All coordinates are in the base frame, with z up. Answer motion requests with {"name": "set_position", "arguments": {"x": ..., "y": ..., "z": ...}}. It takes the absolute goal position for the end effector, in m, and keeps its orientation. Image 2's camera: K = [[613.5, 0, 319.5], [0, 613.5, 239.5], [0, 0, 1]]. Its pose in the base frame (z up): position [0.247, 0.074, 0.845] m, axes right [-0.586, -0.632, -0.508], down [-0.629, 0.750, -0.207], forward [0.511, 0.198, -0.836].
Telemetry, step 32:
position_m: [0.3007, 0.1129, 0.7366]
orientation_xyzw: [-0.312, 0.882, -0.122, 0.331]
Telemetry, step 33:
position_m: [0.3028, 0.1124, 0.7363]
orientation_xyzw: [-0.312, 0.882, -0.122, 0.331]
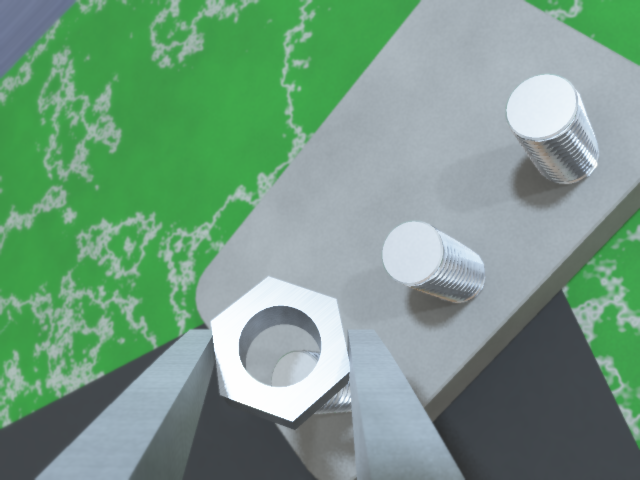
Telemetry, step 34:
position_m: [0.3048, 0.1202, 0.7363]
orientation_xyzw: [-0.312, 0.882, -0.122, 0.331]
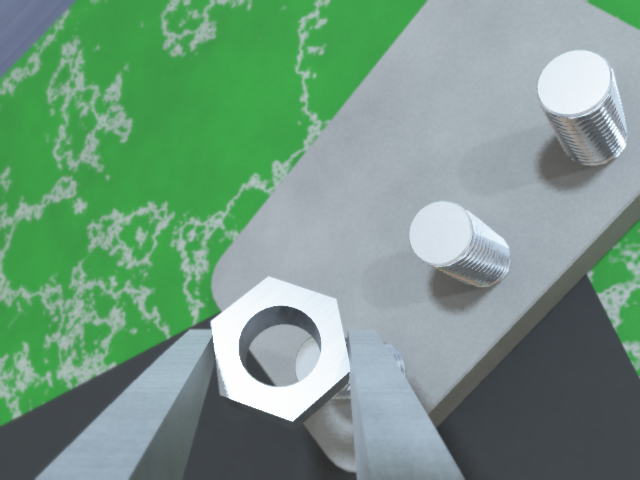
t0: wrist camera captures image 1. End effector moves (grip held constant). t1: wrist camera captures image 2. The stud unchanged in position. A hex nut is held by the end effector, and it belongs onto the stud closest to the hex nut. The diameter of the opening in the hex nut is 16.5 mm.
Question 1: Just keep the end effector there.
{"name": "set_position", "arguments": {"x": 0.3048, "y": 0.1202, "z": 0.7363}}

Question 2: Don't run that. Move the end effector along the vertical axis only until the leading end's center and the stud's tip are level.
{"name": "set_position", "arguments": {"x": 0.3048, "y": 0.1202, "z": 0.7192}}
